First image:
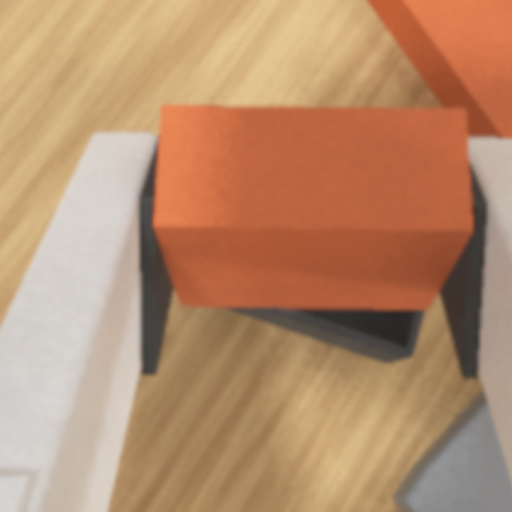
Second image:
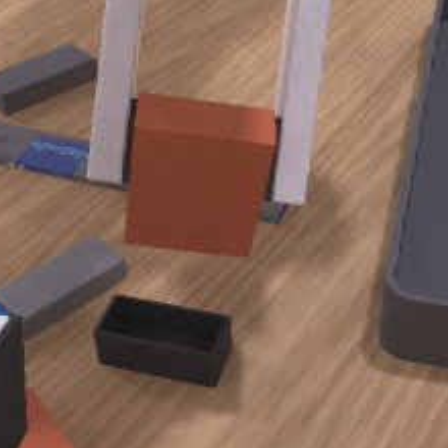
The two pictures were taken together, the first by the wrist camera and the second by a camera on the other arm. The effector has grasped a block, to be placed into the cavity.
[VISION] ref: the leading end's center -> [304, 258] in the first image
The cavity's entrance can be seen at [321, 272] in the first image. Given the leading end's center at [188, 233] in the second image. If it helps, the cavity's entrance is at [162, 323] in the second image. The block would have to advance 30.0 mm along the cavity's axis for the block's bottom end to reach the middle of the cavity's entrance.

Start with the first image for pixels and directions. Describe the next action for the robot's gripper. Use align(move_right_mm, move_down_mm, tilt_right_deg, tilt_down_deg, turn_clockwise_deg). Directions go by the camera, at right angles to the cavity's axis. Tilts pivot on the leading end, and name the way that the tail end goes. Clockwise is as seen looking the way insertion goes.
align(8.7, -2.5, 10, 5, 16)
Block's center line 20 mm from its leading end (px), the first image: [309, 214]
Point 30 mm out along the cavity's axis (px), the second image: [153, 240]
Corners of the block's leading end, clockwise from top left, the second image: [128, 208], [249, 222], [248, 258], [123, 244]
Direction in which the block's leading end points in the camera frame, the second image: [-0.16, 0.70, 0.69]
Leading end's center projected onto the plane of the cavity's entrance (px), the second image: [194, 316]
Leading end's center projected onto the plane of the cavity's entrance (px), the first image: [265, 287]
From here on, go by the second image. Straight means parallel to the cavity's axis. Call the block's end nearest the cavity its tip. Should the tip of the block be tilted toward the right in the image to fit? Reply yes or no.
yes
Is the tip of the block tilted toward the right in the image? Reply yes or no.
no
